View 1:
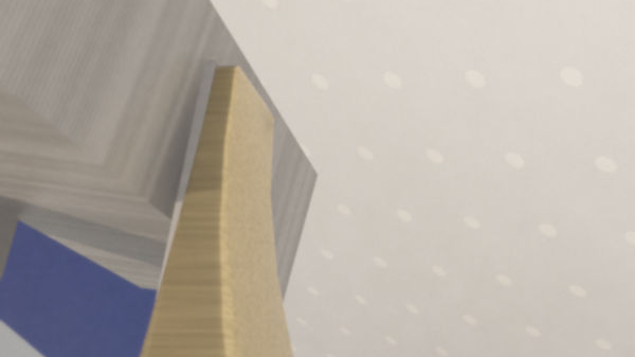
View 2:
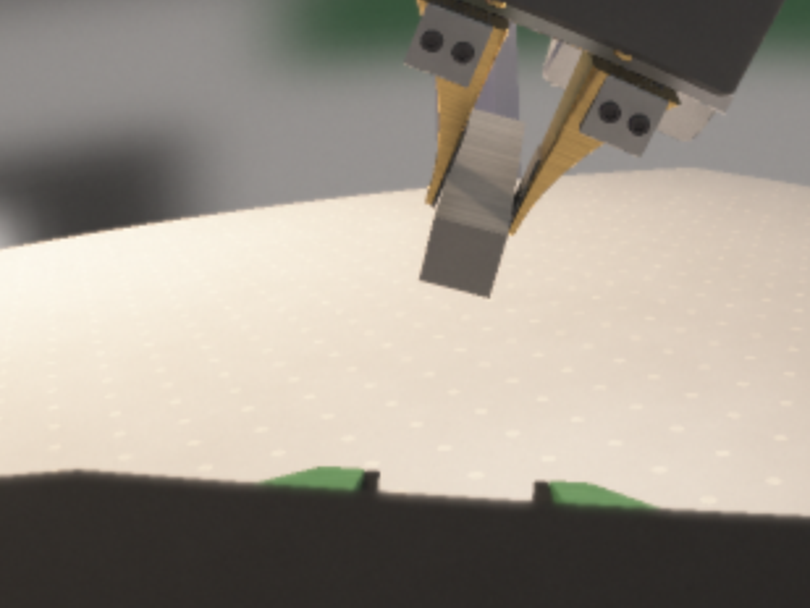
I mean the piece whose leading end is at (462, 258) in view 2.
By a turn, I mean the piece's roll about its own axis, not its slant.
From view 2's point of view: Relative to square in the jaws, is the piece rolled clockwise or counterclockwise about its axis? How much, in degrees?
8° counterclockwise
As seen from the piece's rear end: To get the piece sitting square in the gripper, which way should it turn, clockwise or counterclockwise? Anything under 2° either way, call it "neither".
Counterclockwise
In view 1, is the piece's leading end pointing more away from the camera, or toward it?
Away
